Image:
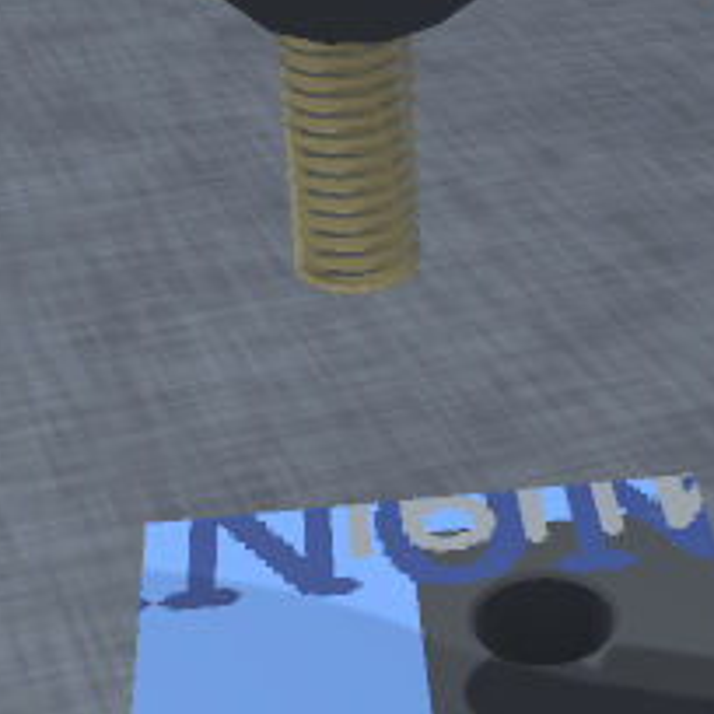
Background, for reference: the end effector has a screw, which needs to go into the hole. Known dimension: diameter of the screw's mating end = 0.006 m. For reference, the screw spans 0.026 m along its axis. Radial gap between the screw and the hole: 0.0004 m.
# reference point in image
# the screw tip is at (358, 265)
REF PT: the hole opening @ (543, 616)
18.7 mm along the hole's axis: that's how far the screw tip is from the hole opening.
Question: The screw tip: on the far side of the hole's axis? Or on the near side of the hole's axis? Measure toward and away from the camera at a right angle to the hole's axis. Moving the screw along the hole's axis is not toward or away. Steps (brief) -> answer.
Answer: Tip at (358, 265), hole at (543, 616)
Gap along the axis ≈ 18.7 mm
Pushed straight in, it lands at (379, 610)
Its miss has a component of 14.0 px to the far side
Scale that way ≈ 12.98 px/mm
Offset = 14.0 / 12.98 = 1.1 mm
Answer: Far side
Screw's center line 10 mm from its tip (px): (346, 64)
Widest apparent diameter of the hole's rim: 140 px
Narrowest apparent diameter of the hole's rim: 88 px
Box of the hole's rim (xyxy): [473, 573, 613, 661]
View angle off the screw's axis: 62°
